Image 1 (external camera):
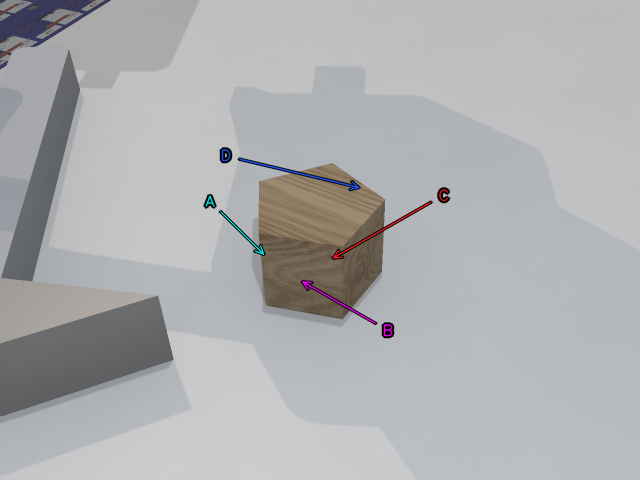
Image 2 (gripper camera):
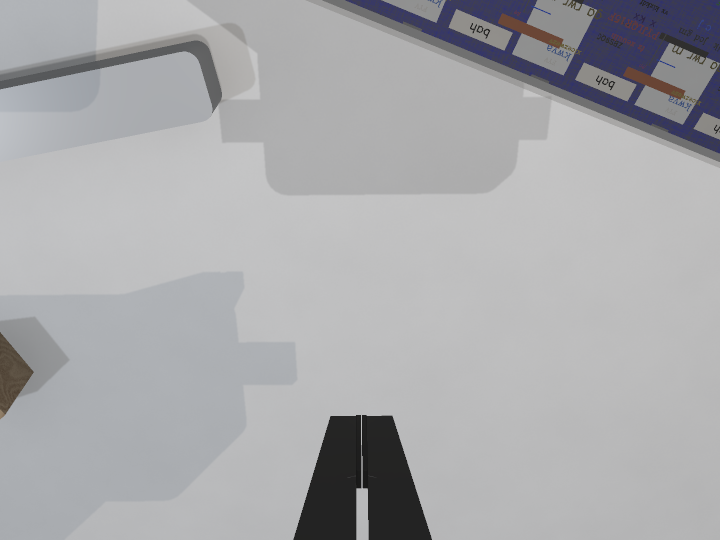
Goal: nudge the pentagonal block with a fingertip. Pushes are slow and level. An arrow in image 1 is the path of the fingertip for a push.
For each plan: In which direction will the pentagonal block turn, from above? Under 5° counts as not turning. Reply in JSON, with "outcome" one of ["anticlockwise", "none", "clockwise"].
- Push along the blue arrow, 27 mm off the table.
{"outcome": "clockwise"}
